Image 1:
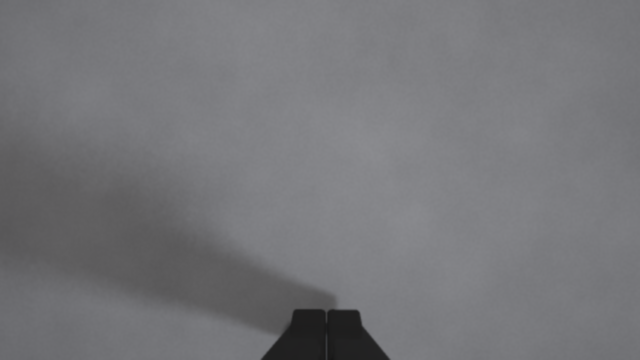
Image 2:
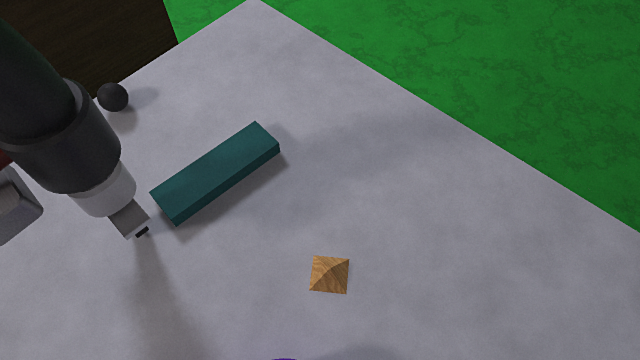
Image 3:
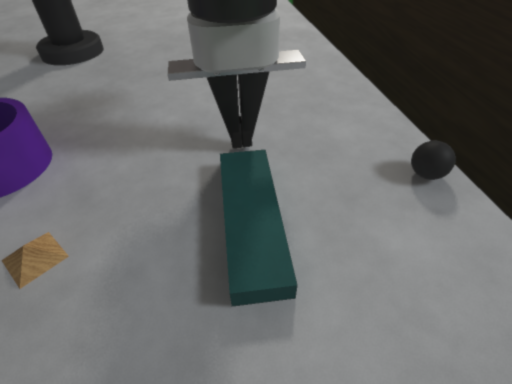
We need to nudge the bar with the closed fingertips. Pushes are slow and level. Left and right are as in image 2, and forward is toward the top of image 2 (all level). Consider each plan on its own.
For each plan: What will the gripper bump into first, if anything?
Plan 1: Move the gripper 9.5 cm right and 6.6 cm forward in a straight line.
The bar
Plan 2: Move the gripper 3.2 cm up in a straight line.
Nothing
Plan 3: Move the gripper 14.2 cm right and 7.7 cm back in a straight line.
Nothing
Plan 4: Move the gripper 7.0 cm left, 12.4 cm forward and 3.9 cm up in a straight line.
Nothing
